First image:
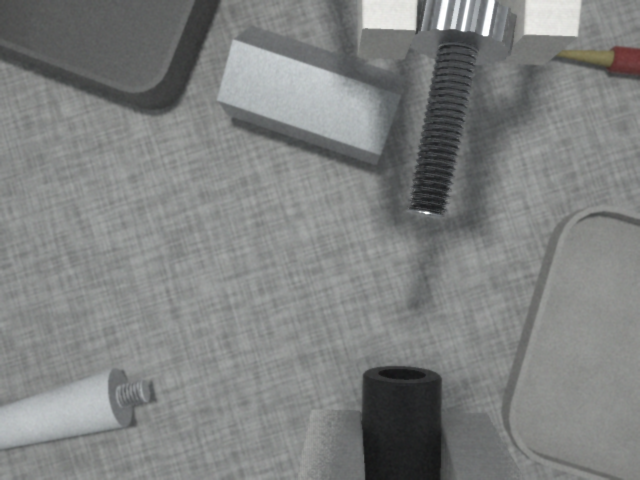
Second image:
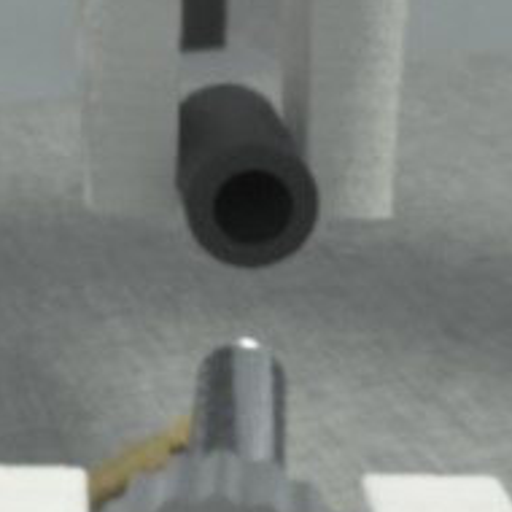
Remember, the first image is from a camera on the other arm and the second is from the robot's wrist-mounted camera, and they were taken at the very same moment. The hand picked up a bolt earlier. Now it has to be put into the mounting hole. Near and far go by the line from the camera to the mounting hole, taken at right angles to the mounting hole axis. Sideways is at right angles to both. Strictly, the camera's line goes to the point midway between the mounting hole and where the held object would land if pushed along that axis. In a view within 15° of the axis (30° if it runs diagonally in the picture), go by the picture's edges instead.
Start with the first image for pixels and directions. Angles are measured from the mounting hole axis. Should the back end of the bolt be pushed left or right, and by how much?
Left, 10°

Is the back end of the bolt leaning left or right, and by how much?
Right, 10°

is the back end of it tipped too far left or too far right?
right

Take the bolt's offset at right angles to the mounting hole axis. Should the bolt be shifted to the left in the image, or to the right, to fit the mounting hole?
It should be shifted to the left.

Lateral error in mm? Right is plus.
4.0 mm

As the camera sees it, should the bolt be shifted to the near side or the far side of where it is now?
the near side
